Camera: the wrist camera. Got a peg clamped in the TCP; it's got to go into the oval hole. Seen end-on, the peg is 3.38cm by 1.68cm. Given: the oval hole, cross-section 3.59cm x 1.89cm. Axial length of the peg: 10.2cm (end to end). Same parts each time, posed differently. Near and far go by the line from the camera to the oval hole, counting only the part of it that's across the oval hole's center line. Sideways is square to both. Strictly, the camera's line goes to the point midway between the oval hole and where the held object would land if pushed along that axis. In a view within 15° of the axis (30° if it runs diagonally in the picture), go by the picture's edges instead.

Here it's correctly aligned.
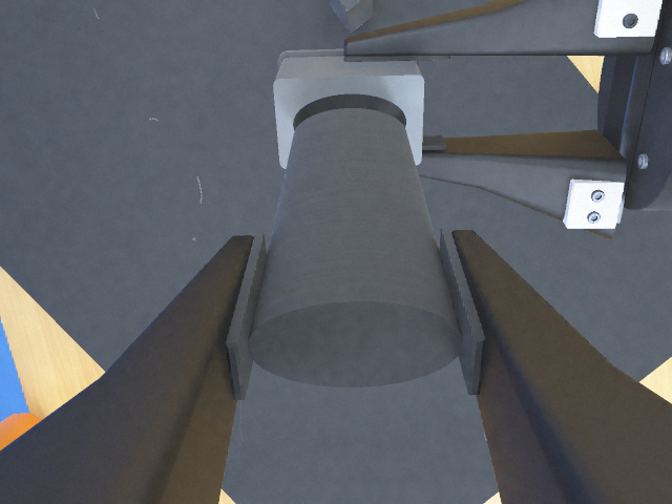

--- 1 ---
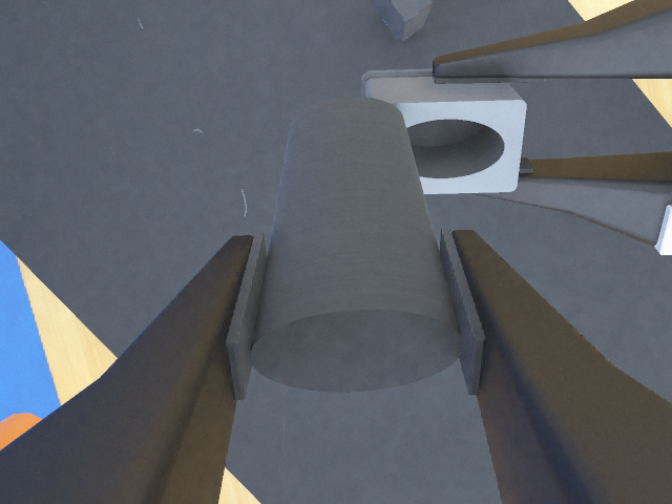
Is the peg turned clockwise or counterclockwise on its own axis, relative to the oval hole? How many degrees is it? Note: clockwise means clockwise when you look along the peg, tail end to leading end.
counterclockwise, 3°
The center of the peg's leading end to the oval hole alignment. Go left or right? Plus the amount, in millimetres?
right, 26.9 mm
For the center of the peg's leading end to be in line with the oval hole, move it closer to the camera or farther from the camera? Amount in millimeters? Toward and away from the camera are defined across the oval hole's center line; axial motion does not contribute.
farther, 15.1 mm
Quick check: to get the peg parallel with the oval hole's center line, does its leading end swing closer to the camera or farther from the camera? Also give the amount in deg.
farther, 3°

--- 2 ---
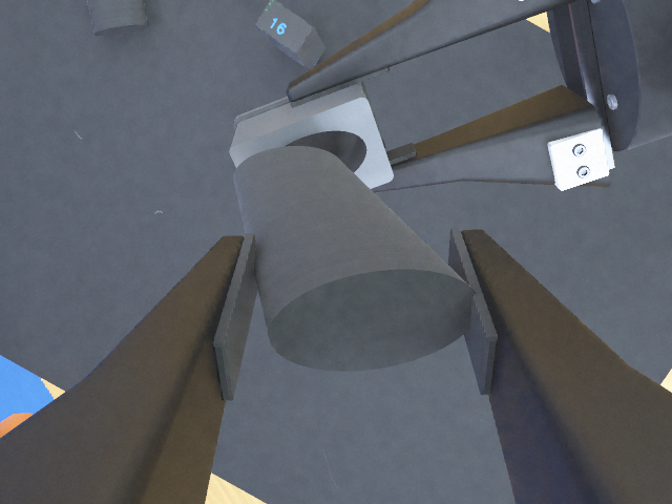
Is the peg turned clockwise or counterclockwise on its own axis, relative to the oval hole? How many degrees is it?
clockwise, 18°
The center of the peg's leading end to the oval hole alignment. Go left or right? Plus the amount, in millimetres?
right, 7.4 mm
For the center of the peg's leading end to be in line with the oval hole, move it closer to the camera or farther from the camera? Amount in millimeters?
farther, 0.5 mm
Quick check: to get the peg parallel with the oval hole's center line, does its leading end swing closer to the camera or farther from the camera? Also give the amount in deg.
closer, 6°

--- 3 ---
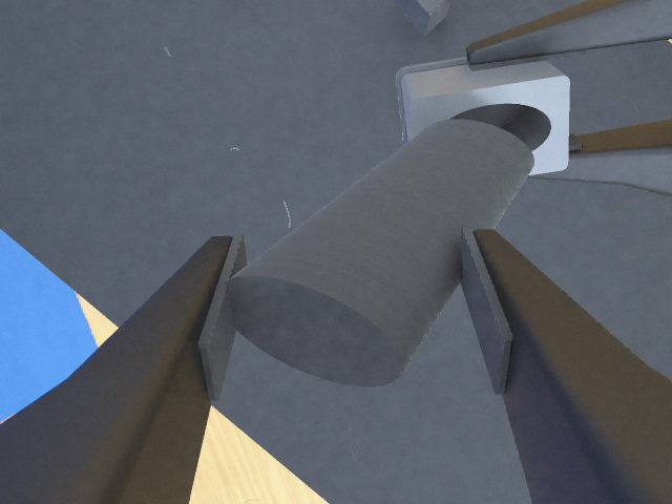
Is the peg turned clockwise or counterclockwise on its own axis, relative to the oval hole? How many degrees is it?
clockwise, 15°
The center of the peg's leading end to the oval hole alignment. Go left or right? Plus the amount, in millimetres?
right, 5.6 mm
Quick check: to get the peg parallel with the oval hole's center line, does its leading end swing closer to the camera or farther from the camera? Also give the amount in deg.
closer, 17°
